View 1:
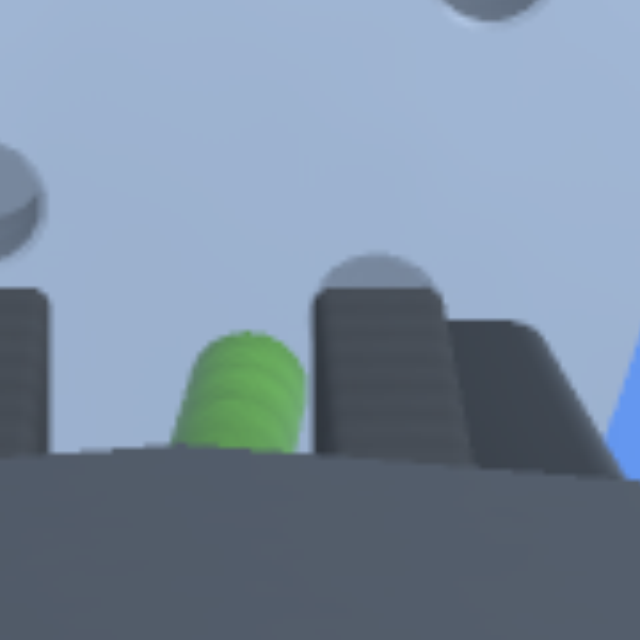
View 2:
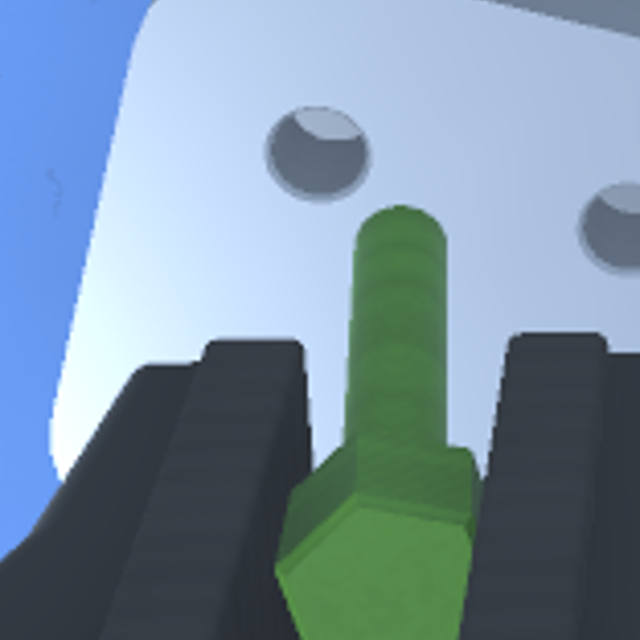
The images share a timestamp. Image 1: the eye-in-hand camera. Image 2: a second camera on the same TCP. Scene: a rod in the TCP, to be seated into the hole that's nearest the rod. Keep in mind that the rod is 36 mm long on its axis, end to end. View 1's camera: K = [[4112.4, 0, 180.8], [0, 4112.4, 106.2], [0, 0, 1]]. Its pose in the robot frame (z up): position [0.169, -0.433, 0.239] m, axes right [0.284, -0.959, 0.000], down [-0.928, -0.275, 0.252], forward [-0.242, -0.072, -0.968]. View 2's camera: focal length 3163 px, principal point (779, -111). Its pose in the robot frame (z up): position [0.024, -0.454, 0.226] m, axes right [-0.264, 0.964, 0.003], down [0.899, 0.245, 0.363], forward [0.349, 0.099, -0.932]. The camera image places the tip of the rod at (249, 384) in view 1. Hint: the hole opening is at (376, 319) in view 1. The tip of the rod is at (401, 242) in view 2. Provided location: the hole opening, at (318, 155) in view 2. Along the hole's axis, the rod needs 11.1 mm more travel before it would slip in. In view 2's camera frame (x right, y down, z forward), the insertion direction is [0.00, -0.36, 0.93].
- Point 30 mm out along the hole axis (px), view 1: (409, 540)
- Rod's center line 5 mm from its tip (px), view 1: (240, 419)
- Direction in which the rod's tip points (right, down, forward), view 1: [0.09, -0.24, 0.97]
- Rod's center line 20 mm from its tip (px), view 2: (395, 421)
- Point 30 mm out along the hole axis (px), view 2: (242, 405)
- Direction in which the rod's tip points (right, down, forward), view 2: [-0.10, -0.37, 0.93]
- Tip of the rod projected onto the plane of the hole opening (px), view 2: (420, 158)
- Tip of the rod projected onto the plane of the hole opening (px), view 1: (245, 311)

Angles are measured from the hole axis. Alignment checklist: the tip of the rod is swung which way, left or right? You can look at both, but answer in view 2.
left

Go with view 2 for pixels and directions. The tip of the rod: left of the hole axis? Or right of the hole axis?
Right

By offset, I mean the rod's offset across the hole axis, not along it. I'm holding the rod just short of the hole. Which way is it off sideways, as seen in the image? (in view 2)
Right.
